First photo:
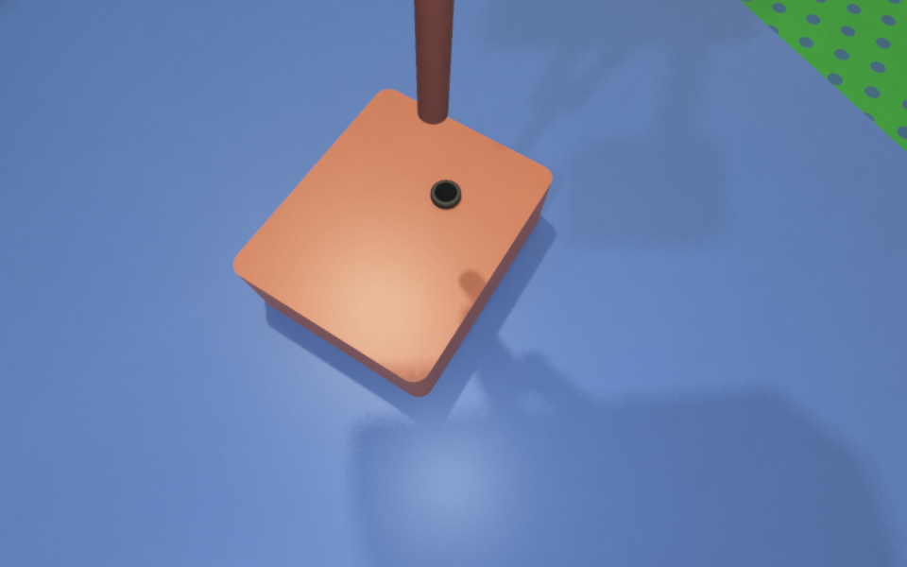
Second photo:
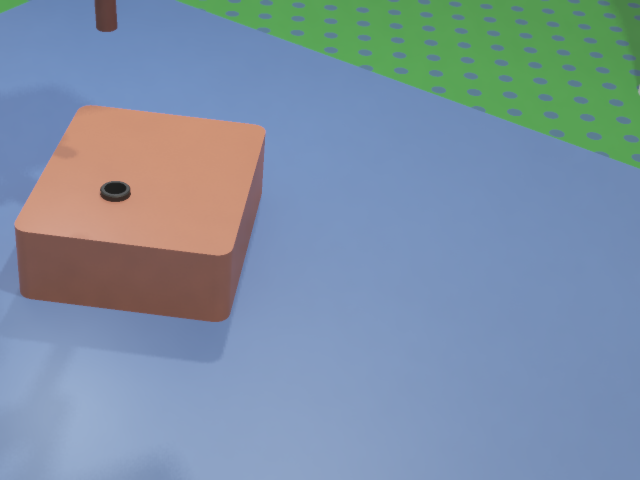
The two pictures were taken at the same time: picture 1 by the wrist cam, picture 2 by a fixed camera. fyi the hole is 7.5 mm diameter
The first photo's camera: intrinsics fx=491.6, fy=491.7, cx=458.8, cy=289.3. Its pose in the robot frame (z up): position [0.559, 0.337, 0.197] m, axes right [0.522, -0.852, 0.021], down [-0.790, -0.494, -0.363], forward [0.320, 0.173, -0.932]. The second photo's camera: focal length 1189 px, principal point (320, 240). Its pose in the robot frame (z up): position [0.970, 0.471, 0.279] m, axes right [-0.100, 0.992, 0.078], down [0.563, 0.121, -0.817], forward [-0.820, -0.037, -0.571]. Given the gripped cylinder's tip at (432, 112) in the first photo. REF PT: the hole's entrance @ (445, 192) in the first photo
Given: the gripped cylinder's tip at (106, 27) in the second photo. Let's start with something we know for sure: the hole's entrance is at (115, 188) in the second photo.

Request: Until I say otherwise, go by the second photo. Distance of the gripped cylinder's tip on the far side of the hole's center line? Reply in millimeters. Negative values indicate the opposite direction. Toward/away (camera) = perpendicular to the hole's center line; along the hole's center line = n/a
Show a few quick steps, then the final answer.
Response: The second photo: bottom at (106, 27), hole at (115, 188)
The first photo: bottom at (432, 112), hole at (445, 192)
Let g be the gap along the axis, d the offset away from the second photo's camera, and s the offset to the right in the second photo
s ≈ -1.5 mm
In the second photo it looks 52.0 mm out along the axis: 0.84 g + 0.54 d = 52.0
In the first photo it looks 17.3 mm out along the axis: 0.54 g - 0.8 d + 0.26 s = 17.3
Solving: g = 53.1 mm, d = 13.7 mm
=> 13.7
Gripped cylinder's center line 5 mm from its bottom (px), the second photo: (105, 13)
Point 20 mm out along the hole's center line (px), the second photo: (114, 137)
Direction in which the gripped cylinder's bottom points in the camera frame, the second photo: [-0.05, 0.81, 0.59]
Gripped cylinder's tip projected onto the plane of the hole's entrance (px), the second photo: (110, 167)
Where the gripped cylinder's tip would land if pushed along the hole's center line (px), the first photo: (437, 227)
